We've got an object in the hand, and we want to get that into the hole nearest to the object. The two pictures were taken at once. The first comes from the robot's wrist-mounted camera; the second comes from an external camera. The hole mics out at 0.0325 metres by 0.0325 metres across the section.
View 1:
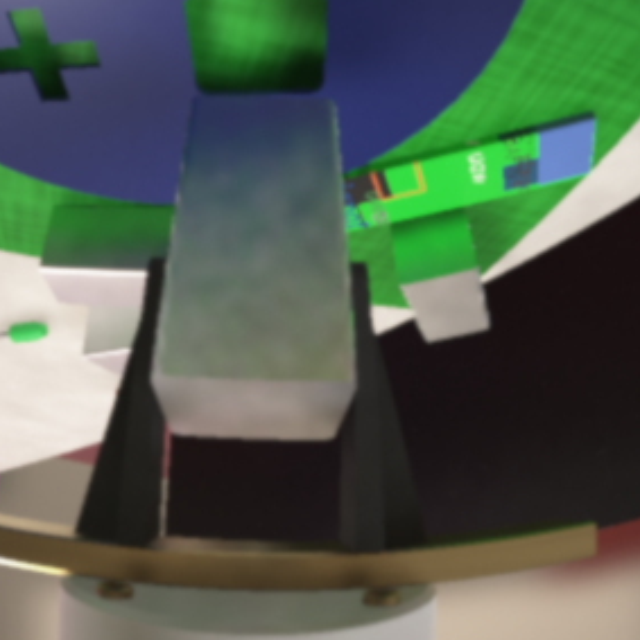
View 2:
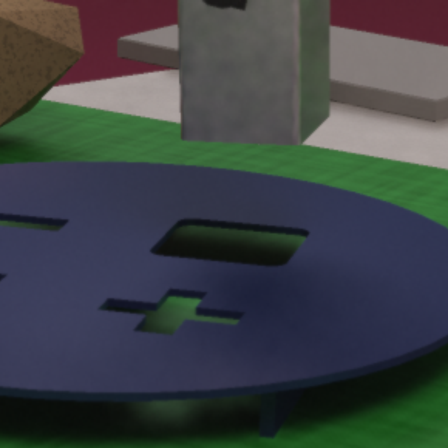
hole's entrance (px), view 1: (257, 46)
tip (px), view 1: (262, 147)
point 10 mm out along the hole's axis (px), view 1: (257, 74)
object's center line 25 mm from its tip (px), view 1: (259, 245)
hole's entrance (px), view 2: (230, 241)
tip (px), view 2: (256, 127)
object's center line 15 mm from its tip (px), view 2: (255, 63)
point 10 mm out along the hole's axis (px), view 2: (232, 200)
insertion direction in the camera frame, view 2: [0.00, 0.93, 0.37]
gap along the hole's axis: 27.8 mm
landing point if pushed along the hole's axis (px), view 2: (251, 242)
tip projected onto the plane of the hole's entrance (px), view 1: (261, 61)
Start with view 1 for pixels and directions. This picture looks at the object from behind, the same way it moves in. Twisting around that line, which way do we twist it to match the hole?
Counterclockwise.
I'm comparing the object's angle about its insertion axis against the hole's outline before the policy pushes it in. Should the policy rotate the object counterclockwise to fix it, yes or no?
Yes.
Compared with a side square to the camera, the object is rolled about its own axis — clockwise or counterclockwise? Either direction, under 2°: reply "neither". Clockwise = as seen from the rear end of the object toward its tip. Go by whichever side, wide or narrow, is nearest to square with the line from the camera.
neither
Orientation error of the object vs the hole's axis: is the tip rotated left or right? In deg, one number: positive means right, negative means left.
1
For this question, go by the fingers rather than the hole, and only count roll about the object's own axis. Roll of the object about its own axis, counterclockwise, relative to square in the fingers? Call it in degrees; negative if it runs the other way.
0
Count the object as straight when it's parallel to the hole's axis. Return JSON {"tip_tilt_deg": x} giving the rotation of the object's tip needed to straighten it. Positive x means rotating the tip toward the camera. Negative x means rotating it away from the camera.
{"tip_tilt_deg": 3}
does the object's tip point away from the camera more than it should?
yes
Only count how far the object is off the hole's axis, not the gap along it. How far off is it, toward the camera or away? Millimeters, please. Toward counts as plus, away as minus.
-4.7 mm
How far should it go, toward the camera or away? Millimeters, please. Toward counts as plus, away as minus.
+4.7 mm
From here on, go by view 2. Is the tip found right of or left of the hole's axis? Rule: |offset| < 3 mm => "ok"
right
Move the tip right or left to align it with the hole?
left
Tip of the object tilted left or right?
Right
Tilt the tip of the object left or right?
Left
